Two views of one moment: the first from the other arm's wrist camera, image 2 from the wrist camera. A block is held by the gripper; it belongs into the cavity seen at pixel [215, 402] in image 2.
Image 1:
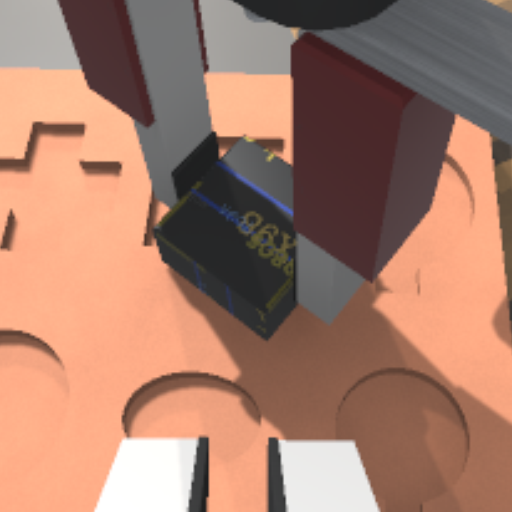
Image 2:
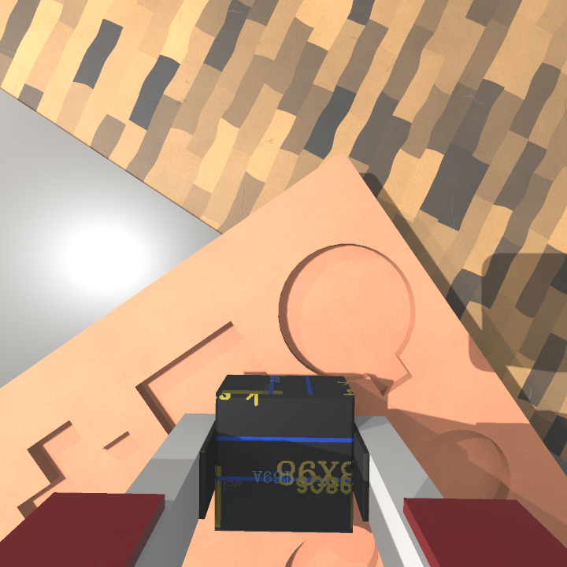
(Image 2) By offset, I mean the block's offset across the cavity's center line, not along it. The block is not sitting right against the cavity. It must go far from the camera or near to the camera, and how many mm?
Near to the camera, by 3.1 mm.
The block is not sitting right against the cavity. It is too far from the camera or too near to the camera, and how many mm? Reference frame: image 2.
Too far from the camera, by 3.1 mm.
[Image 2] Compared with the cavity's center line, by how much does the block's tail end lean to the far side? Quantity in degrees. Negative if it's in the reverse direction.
0
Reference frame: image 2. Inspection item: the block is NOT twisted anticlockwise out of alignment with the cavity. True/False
True
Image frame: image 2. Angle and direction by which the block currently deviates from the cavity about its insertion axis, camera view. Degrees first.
35° clockwise
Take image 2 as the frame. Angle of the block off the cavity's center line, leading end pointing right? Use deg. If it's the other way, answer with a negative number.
0
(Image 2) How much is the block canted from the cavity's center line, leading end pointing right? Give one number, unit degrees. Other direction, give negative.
0
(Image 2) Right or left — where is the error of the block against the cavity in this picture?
Right
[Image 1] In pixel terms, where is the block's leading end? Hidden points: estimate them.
(256, 251)
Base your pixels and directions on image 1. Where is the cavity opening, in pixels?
(216, 190)
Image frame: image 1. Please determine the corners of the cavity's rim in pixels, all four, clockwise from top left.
(160, 134), (284, 138), (277, 252), (142, 246)
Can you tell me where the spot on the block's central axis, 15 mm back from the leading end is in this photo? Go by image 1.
(254, 227)
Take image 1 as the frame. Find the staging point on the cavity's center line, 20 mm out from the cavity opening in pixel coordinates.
(210, 154)
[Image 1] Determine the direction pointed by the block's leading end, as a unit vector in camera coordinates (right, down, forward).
[0.06, 0.55, 0.83]
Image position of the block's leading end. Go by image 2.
(284, 432)
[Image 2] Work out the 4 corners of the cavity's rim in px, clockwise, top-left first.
(134, 386), (230, 320), (297, 417), (201, 482)
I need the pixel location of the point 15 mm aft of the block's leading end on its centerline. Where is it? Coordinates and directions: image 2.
(284, 453)
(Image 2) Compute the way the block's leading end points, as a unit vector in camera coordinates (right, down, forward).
[0.01, -0.01, 1.00]
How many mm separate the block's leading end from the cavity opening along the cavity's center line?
1.9 mm
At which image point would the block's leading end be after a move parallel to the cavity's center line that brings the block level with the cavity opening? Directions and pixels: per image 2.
(284, 429)
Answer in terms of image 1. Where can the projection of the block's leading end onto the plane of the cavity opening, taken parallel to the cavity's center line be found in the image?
(256, 254)
